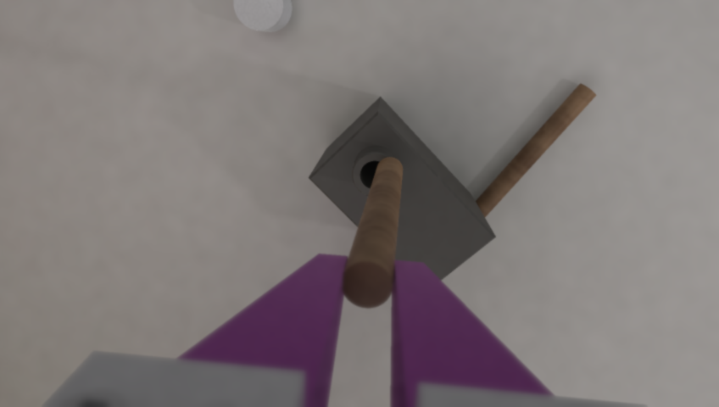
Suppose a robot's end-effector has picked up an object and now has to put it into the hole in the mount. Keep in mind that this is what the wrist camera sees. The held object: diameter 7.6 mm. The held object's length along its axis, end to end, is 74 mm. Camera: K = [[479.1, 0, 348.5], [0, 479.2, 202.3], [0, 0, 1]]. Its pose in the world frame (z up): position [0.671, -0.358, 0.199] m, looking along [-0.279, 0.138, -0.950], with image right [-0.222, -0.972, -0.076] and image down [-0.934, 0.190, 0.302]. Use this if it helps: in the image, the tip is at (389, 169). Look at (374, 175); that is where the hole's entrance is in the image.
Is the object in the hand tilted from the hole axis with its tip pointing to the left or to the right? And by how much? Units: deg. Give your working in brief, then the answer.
Tip at (389, 169)
50 mm back along its center line: (378, 228)
If it were straight, that would be at (391, 230)
The difference has a component of 13.2 px to the left
At about 5.13 px/mm, that's 13.2 / 5.13 = 2.6 mm
Its rear end leans asin(2.6 / 50) = 3° that way, so its tip points to the right
Answer: 3° right

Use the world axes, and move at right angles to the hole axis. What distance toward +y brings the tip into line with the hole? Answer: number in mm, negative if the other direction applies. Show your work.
Move to the right ≈ -4.5 mm, along [-0.22, -0.97, 0.00]
Move toward the bottom of the picture ≈ 1.8 mm, along [-0.97, 0.22, 0.00]
y: -4.5 × -0.97 + 1.8 × 0.22 = 4.8 mm
Answer: 4.8

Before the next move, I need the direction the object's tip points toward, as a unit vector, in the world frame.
[-0.02, -0.05, -1.00]

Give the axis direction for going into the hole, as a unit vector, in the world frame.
[0.00, 0.00, -1.00]

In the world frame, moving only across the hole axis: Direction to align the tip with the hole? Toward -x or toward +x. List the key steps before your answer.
Move to the right ≈ -4.5 mm, along [-0.22, -0.97, 0.00]
Move toward the bottom of the picture ≈ 1.8 mm, along [-0.97, 0.22, 0.00]
x: -4.5 × -0.22 + 1.8 × -0.97 = -0.8 mm
Answer: -x

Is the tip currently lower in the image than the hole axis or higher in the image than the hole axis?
Higher

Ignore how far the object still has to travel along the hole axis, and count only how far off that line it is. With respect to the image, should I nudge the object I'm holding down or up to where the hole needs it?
down

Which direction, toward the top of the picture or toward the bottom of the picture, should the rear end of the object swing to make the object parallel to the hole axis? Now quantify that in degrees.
0°

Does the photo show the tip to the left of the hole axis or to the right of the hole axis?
Right

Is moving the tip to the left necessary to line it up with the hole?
Yes

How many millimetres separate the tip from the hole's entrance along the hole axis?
Unclear from nearly end-on: about 0 to 11 mm. A look from the side would help.

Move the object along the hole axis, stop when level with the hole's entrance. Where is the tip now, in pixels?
(389, 169)
